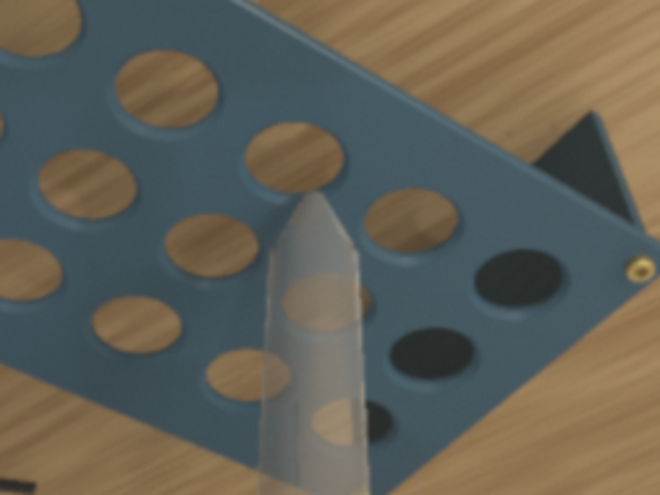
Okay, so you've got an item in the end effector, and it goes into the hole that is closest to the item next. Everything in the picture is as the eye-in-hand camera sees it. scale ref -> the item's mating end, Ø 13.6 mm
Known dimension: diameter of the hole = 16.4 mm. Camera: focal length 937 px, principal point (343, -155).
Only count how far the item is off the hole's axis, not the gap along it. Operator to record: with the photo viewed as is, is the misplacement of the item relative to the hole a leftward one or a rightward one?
Rightward
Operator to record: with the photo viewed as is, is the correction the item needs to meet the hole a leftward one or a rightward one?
Leftward
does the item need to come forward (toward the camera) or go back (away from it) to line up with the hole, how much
forward, 5.7 mm
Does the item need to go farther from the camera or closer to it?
Closer to the camera, by 5.7 mm.
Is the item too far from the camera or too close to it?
Too far from the camera, by 5.7 mm.
